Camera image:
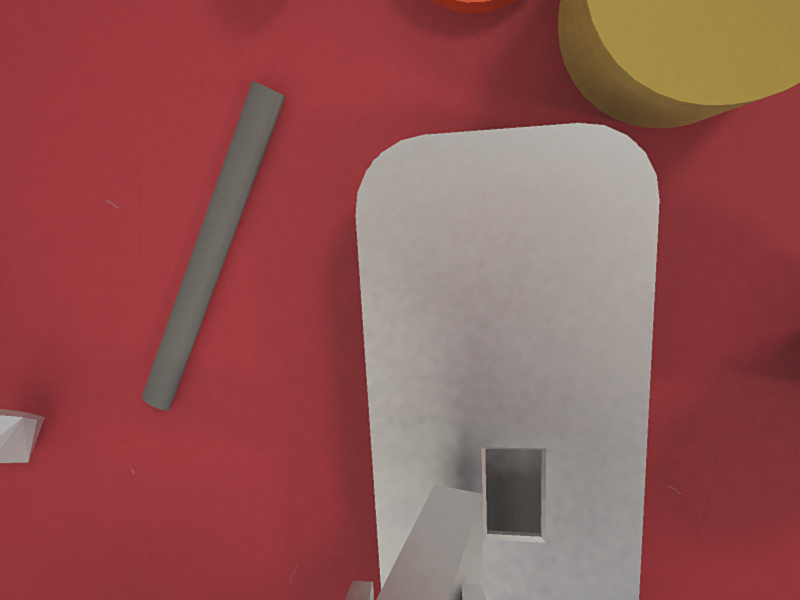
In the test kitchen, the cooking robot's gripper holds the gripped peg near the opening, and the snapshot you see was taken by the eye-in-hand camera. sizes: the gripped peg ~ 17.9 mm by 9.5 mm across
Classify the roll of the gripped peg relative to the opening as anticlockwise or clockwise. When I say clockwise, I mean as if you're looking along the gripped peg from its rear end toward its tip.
Clockwise
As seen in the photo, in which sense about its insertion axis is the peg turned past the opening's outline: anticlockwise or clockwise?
clockwise
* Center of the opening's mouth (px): [513, 495]
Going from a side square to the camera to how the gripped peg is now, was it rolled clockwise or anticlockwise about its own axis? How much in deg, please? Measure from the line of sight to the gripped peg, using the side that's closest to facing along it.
Anticlockwise, 17°
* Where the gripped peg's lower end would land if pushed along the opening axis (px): [460, 503]
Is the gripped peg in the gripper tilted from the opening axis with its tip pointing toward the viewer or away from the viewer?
Toward
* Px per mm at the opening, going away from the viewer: 4.4
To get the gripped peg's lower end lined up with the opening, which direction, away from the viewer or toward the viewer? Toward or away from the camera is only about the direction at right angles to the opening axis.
Toward
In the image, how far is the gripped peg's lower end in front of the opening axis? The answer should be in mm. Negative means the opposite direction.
-2.2
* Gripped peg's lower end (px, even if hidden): [459, 525]
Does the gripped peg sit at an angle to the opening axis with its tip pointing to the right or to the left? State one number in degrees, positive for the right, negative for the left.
+12
